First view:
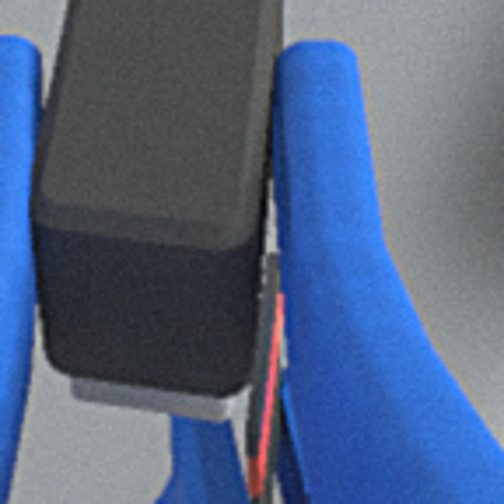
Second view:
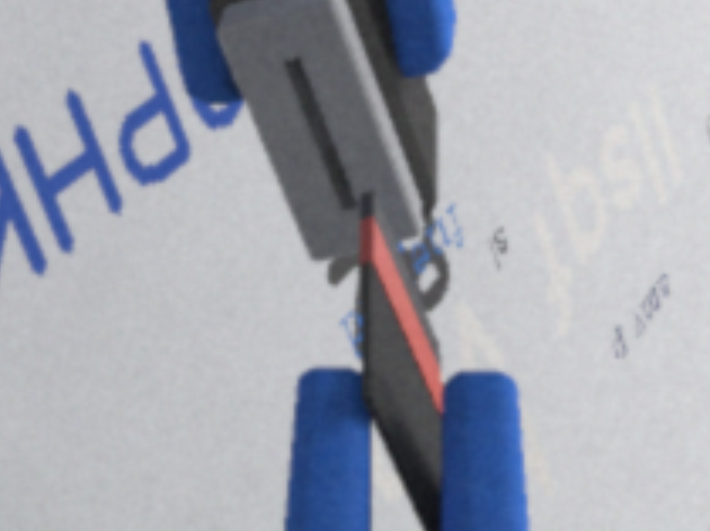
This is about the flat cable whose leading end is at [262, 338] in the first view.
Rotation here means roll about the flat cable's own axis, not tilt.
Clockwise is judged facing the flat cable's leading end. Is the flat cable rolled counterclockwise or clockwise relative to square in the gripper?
clockwise
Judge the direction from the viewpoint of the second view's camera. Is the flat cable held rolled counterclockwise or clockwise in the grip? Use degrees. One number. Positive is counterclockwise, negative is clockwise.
20
